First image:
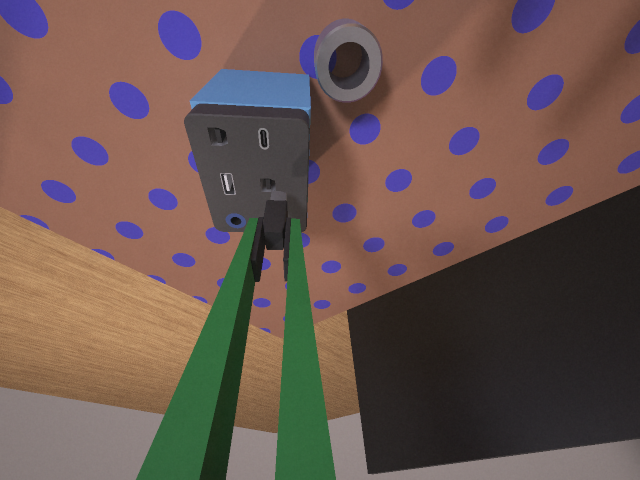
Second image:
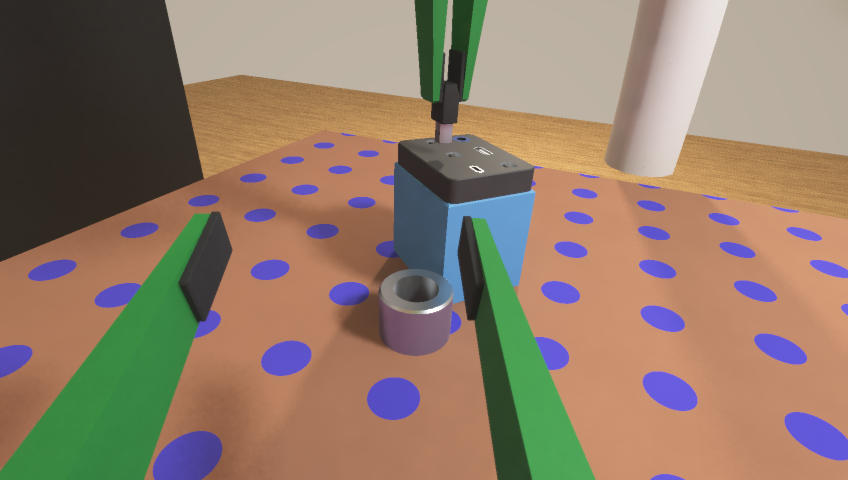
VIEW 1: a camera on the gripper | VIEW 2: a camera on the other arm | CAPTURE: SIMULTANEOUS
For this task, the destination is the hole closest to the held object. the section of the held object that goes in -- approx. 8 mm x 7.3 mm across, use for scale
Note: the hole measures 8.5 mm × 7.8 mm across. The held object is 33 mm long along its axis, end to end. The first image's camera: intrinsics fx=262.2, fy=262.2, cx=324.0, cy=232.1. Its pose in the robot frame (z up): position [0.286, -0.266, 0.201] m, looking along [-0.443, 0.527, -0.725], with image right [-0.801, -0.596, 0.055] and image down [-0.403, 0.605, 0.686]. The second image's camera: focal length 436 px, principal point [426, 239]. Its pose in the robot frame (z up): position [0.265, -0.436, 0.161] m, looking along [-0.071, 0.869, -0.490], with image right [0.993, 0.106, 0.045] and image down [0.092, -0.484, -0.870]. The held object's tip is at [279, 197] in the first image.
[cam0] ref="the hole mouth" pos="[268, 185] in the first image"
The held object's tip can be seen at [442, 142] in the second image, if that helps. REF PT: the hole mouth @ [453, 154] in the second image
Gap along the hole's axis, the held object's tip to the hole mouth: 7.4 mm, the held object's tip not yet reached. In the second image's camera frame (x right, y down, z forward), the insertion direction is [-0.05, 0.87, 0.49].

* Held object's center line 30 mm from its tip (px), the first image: [274, 237]
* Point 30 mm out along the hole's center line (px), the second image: [457, 101]
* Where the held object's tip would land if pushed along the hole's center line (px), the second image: [441, 154]
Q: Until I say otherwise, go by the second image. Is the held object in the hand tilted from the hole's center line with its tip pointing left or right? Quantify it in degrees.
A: 0°
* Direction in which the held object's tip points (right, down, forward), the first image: [-0.06, -0.69, 0.73]
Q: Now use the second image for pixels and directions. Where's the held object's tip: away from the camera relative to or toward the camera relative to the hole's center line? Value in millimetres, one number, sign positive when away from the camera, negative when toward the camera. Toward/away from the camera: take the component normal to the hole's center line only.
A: -1.4
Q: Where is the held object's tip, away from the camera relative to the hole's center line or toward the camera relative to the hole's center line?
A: Toward
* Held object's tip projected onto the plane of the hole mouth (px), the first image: [280, 189]
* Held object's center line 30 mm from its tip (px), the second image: [446, 87]
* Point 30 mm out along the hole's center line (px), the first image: [261, 222]
